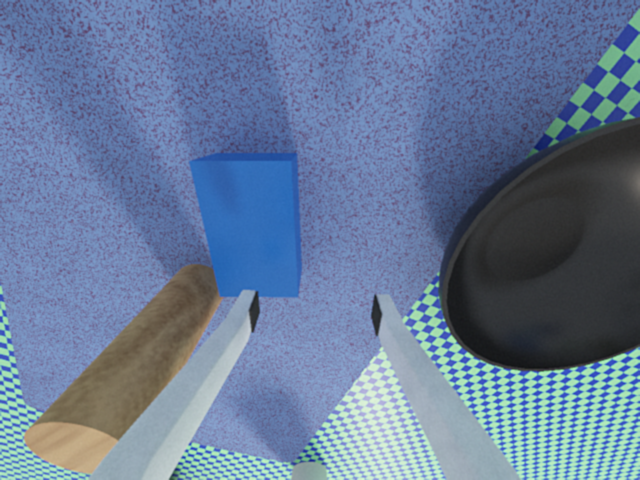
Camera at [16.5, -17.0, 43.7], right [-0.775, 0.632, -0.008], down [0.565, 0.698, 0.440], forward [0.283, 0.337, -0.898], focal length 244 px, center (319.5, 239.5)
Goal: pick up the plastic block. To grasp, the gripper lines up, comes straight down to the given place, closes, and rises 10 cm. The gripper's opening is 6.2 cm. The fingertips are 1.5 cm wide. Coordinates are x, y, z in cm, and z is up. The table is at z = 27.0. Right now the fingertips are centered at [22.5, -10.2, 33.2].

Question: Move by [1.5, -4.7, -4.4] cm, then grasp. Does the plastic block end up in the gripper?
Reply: Yes

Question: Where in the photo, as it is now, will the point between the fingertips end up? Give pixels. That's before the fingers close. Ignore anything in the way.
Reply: [255, 226]

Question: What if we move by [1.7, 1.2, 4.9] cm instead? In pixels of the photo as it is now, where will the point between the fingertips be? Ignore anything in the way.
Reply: [300, 424]
